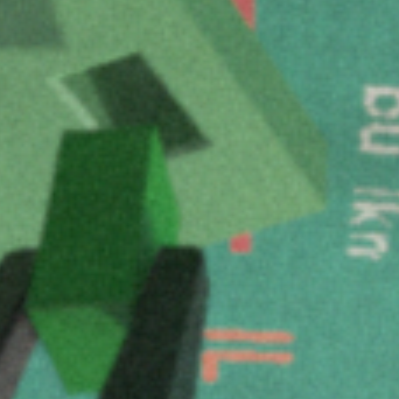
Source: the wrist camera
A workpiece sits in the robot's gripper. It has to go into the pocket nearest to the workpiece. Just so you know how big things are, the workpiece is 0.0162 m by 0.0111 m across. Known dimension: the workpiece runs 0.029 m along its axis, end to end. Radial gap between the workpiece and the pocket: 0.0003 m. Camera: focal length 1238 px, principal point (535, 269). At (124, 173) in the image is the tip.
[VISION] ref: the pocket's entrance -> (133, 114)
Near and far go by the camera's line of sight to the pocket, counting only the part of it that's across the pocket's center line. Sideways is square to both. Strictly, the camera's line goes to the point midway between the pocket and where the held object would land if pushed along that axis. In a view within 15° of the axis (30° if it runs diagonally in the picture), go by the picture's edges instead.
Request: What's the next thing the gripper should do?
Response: Roll the workpiece 19.5° counterclockwise, as seen from its back end. Then push it straight in.
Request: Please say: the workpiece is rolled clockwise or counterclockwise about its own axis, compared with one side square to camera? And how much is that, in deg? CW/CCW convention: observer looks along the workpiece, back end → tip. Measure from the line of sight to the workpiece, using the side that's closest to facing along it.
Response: 18.7° counterclockwise
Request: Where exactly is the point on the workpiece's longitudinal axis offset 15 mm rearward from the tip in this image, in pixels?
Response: (110, 261)
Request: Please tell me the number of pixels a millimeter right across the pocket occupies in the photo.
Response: 7.9
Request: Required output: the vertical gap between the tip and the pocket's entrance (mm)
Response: 11
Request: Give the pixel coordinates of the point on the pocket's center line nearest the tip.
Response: (122, 172)
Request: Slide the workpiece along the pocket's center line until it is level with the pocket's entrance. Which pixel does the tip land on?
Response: (134, 114)
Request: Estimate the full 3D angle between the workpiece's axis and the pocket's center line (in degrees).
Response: 1.4
